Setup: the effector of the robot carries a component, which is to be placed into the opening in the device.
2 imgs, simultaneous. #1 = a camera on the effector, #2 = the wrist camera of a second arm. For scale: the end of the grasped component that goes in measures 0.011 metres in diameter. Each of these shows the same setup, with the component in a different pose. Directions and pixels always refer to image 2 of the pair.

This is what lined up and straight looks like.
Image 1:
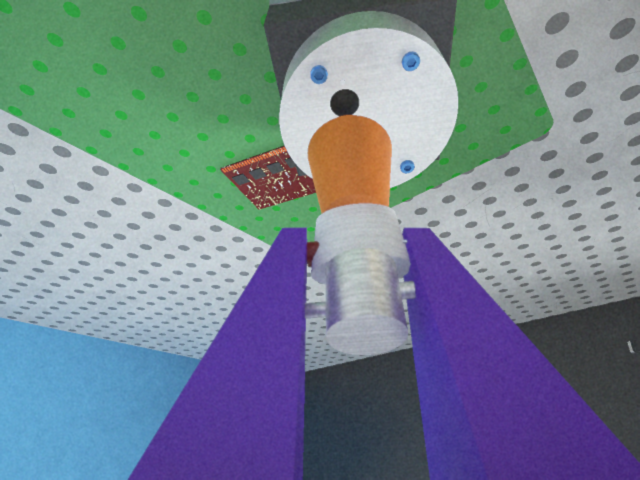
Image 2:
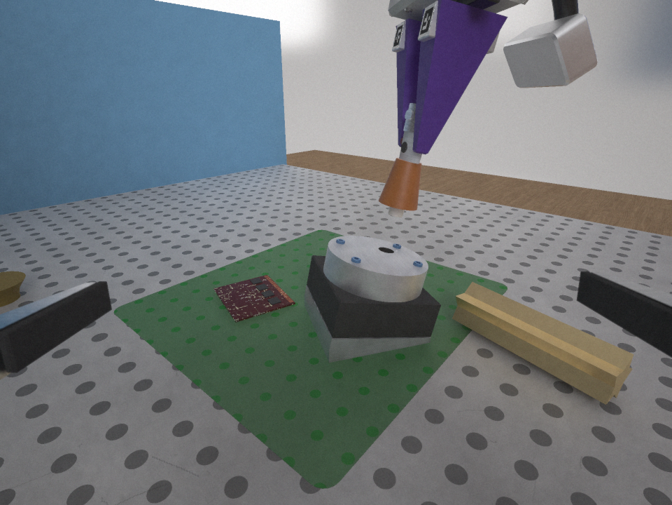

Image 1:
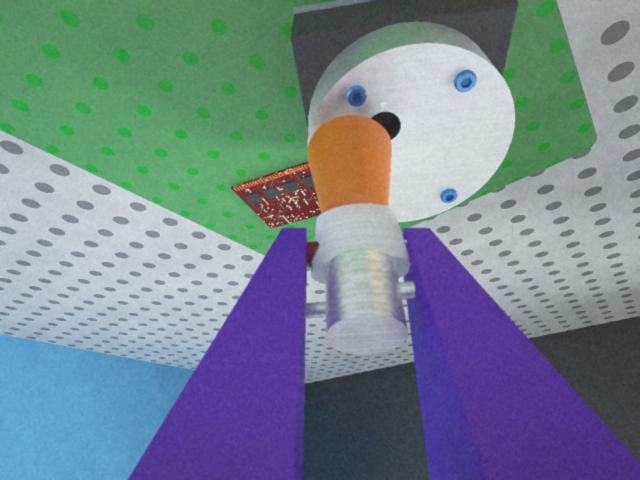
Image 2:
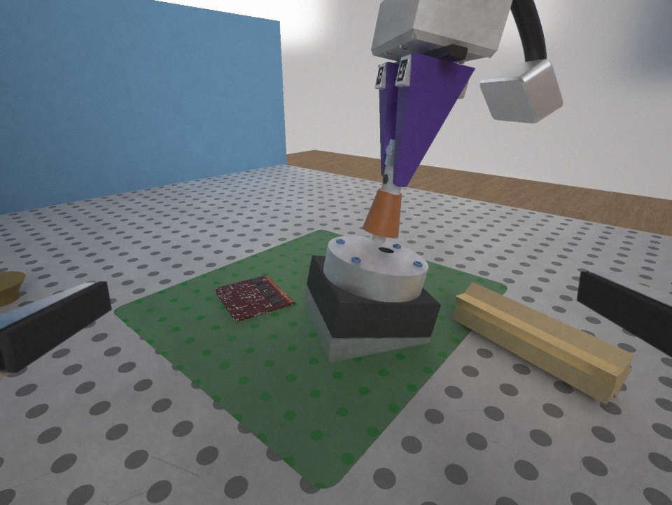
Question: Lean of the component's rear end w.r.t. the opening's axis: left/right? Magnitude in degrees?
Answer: 0.0 deg
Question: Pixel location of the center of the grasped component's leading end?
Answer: (378, 240)
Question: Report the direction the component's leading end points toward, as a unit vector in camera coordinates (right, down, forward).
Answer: [-0.19, 0.92, 0.34]
